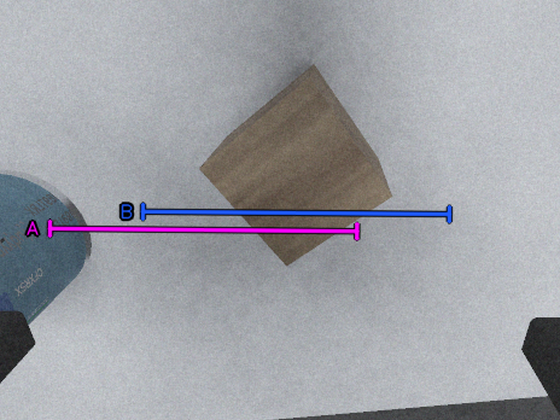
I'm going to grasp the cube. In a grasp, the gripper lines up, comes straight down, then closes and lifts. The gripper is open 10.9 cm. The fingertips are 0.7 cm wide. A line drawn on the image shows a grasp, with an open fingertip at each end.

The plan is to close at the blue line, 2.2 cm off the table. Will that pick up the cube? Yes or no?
No
